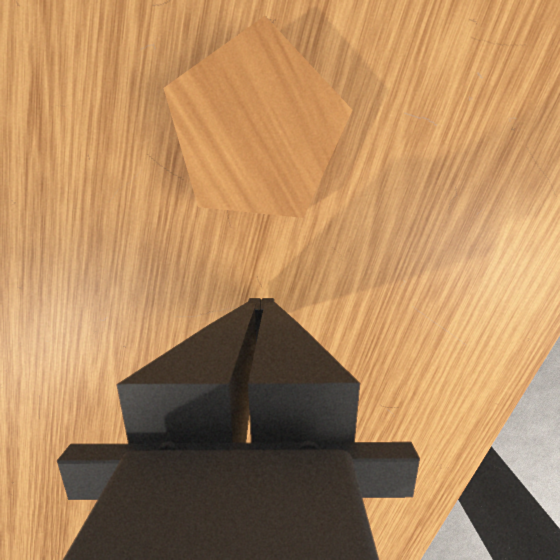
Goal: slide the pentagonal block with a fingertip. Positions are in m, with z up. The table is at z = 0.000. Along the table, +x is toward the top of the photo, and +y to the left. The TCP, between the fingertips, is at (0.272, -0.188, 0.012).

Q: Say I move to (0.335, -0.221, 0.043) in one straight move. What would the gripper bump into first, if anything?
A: Nothing

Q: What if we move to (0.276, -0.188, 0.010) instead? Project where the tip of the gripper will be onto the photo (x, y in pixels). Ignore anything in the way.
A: (261, 308)

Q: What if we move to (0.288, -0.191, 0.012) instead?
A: (266, 288)

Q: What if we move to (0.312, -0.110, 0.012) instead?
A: (116, 247)
